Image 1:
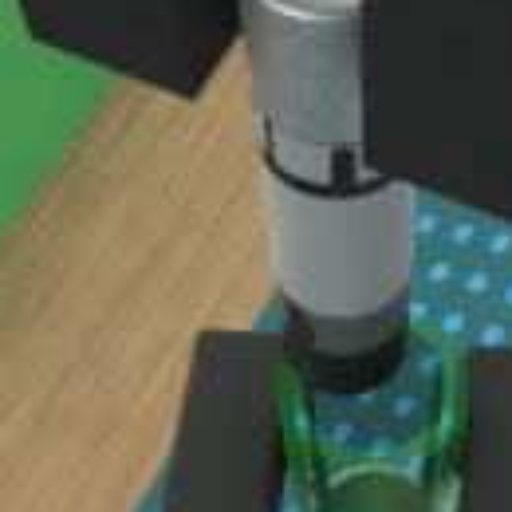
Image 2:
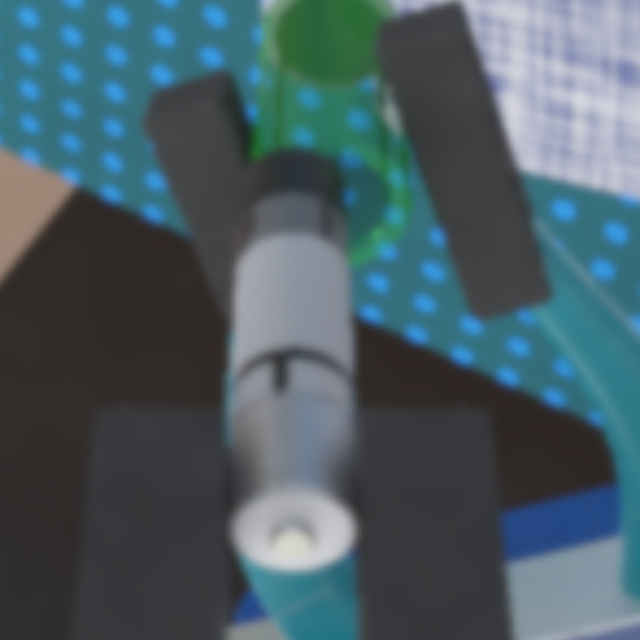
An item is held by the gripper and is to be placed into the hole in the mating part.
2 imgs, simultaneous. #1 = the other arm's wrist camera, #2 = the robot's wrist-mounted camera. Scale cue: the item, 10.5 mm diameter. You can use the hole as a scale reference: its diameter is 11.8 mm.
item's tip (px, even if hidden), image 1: [345, 342]
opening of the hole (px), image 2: [330, 205]
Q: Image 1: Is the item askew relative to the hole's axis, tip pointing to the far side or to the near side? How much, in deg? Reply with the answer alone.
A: far side, 2.2°
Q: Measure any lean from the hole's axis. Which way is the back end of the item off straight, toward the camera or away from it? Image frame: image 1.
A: Toward the camera, by 2.2°.
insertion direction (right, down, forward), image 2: [0.02, -0.61, 0.79]
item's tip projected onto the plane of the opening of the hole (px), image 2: [293, 184]
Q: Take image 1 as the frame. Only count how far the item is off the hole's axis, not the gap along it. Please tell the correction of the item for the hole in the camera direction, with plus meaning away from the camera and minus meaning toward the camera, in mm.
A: -4 mm
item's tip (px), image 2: [293, 186]
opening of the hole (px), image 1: [373, 383]
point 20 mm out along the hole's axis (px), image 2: [329, 339]
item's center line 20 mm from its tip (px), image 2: [293, 326]
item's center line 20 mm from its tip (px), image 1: [340, 205]
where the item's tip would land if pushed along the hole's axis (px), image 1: [345, 344]
